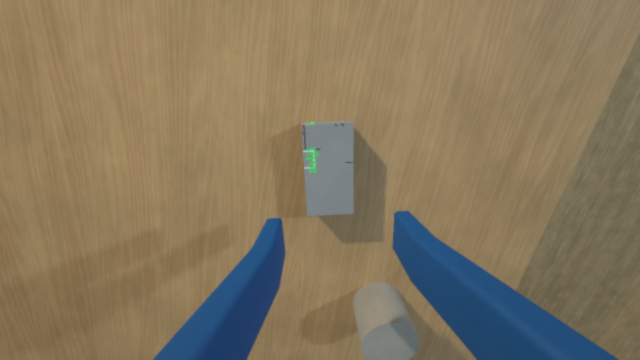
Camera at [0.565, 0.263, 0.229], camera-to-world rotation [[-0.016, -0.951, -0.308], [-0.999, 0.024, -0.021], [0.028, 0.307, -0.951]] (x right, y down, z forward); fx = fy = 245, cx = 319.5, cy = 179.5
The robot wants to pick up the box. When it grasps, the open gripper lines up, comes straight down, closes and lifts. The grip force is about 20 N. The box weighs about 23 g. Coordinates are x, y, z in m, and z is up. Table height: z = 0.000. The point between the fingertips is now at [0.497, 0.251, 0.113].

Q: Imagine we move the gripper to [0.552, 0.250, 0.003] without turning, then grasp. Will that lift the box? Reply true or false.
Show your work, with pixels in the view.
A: Open fingertips: [294, 118] and [360, 114]
Their height above the table: 0.003 m
Way in: clear.
The fingers overlap it by 0.023 m from their tips.
Width at the pads: 0.041 m
Once gripped, the pads press on it head-on.
Weight: about 23 g
Center of mass: [328, 168], 0.039 m horizontally from the middle of where it's gripped
The pads can hold that.
Answer: true

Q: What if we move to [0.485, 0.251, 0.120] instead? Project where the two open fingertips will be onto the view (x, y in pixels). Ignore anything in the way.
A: [283, 264] and [395, 258]

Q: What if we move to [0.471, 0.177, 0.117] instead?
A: [417, 277] and [522, 271]
